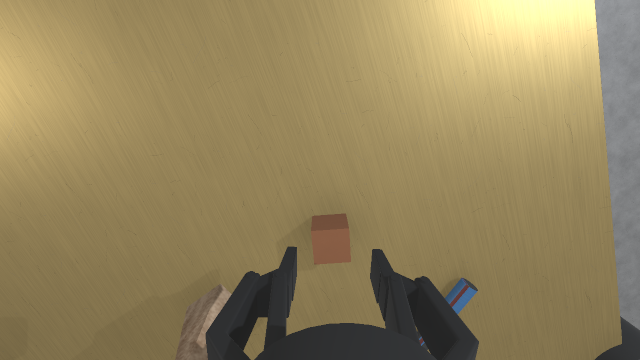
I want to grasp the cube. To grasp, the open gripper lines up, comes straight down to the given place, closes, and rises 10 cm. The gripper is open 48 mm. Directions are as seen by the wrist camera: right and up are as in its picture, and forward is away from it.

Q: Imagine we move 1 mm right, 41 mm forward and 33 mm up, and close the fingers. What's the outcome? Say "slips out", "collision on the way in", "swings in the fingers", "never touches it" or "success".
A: never touches it

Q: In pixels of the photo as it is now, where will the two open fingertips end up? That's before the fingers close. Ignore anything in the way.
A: (302, 204) and (362, 206)

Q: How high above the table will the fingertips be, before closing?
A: 19 mm
